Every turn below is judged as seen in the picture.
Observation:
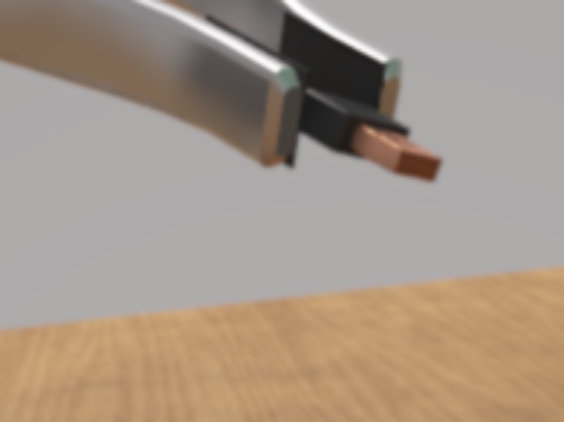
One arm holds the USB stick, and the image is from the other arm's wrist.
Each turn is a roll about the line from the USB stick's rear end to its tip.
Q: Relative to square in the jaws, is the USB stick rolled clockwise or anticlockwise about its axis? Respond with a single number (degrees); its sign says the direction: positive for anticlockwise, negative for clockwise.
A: -14.5
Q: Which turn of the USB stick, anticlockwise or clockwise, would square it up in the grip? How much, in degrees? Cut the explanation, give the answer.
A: Anticlockwise, 14.5°
